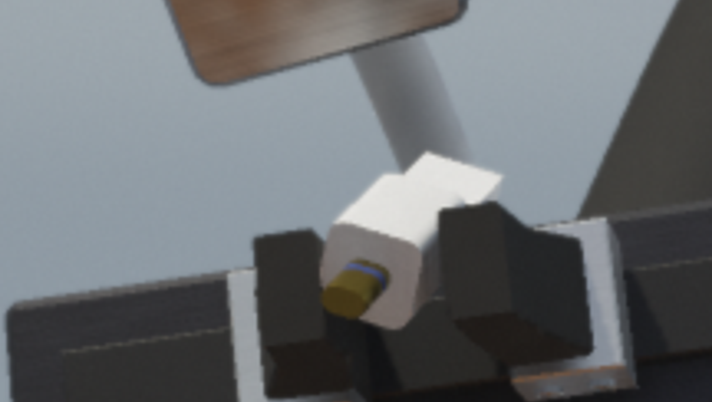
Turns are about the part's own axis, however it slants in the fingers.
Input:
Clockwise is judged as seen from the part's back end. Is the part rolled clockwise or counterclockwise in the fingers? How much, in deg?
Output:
counterclockwise, 23°

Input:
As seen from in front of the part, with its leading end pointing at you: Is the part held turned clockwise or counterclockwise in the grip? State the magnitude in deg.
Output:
clockwise, 23°
